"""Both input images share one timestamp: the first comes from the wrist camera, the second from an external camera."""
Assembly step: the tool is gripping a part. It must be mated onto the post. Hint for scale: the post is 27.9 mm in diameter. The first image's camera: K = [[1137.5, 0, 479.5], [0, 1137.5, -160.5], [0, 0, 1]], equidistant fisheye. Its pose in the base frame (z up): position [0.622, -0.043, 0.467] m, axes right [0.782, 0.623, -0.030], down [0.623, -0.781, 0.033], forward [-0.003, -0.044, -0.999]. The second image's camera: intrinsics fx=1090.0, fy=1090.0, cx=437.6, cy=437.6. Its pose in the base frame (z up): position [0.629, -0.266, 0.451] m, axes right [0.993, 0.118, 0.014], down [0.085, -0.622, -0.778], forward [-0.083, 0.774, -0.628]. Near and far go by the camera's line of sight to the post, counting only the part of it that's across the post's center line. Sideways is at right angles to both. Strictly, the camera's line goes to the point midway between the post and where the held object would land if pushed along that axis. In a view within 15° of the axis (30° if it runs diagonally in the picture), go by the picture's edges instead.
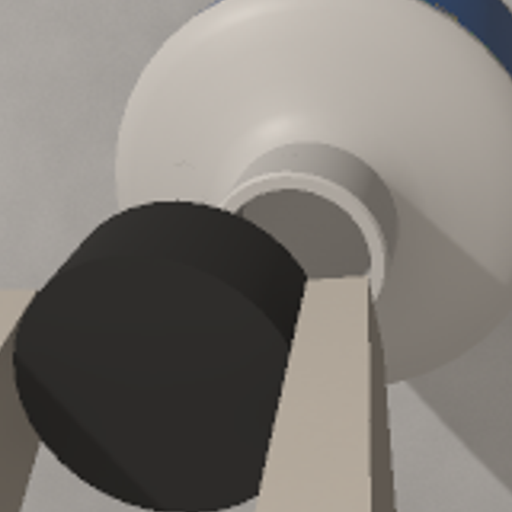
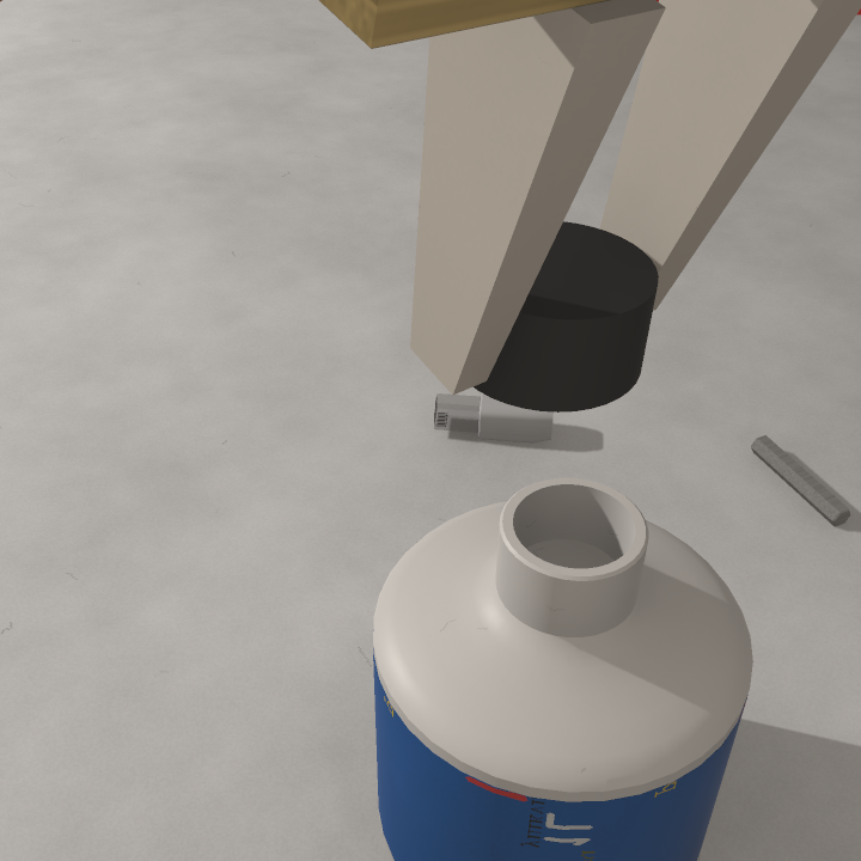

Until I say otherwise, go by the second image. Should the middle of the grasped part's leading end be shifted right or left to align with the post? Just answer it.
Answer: right
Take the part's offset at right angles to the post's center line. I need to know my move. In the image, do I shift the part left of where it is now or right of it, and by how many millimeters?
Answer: Right of it, 8 mm
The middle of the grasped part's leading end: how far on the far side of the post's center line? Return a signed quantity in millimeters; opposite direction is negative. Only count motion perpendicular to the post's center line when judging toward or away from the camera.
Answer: +1
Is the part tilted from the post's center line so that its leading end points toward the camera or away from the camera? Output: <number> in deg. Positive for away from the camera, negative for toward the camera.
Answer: -1
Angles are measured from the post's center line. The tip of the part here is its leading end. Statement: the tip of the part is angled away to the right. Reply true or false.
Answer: false
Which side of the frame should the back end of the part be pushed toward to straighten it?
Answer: Left
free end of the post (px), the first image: (295, 260)
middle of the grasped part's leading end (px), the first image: (191, 324)
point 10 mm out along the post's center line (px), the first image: (282, 287)
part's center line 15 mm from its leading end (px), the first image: (160, 383)
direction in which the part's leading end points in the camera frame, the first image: [-0.01, -0.03, 1.00]
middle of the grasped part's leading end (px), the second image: (544, 356)
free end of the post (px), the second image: (573, 524)
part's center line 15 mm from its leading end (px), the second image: (554, 277)
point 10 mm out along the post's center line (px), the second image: (579, 484)
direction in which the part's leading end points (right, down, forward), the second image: [-0.05, 0.79, 0.61]
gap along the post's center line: 36 mm
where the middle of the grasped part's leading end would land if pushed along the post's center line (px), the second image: (530, 515)
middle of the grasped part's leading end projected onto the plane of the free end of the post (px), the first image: (256, 219)
